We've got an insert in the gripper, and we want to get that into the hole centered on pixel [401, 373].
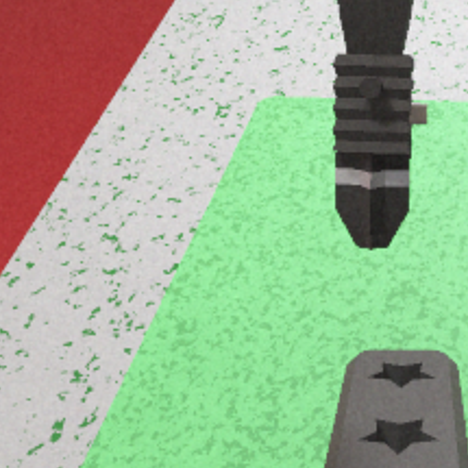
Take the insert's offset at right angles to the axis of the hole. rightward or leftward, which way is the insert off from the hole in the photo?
leftward
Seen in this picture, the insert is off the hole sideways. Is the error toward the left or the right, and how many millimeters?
Toward the left, 4.8 mm
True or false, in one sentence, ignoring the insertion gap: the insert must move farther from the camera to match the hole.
True, it must move farther from the camera.
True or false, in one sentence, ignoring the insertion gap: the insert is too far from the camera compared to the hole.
False, it is not too far from the camera.
